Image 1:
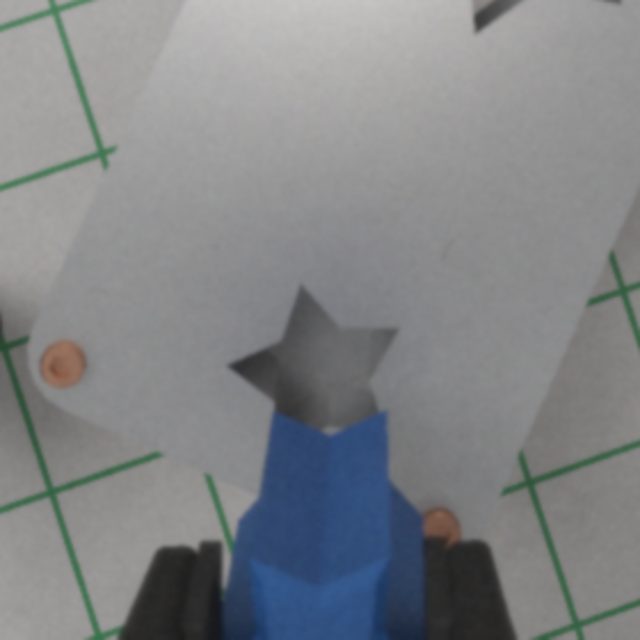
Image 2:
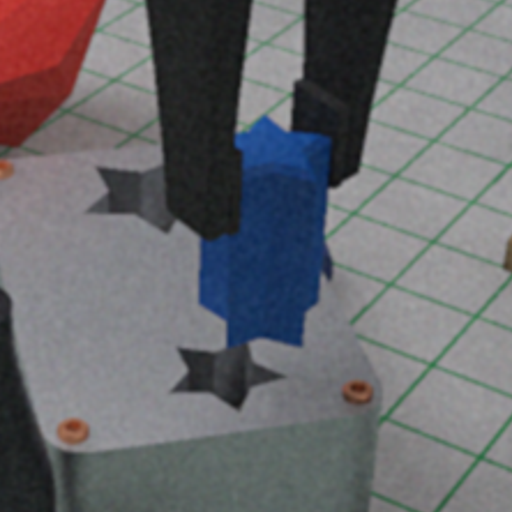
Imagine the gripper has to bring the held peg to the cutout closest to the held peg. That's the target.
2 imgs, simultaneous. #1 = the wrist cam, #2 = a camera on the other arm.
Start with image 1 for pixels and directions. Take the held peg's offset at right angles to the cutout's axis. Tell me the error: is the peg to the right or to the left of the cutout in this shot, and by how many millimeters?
To the right, 1.8 millimeters
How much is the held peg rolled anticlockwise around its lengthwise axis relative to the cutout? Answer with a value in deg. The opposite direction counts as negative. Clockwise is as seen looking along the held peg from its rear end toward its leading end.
25
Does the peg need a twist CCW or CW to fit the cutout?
It needs a 25° twist CW.
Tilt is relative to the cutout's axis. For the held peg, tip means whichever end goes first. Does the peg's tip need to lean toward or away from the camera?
It needs to lean away from the camera.
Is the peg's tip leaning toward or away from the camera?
It's leaning toward the camera.
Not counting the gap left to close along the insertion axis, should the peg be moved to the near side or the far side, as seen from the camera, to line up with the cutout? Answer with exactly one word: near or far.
near
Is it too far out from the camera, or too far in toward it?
Too far out from the camera, 7.4 mm.
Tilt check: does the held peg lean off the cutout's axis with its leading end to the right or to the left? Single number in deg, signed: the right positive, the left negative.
1
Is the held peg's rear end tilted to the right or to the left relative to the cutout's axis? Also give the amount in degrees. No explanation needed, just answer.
1° left
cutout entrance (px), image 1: (318, 375)
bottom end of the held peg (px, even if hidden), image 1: (331, 483)
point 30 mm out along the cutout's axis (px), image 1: (315, 469)
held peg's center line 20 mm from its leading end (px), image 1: (325, 569)
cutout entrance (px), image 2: (223, 372)
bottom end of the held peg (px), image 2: (259, 320)
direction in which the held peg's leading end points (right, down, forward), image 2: [-0.04, 0.74, 0.67]
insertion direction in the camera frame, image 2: [-0.03, 0.77, 0.63]
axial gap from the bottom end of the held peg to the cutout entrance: 15.7 mm
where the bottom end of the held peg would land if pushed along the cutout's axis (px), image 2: (256, 389)
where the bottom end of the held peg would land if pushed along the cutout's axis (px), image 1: (331, 433)
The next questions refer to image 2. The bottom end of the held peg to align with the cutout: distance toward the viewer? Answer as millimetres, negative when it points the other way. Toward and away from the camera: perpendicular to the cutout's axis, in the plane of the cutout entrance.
-4.5
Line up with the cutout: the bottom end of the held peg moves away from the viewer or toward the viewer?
away
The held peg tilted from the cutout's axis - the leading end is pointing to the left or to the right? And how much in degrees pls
0°
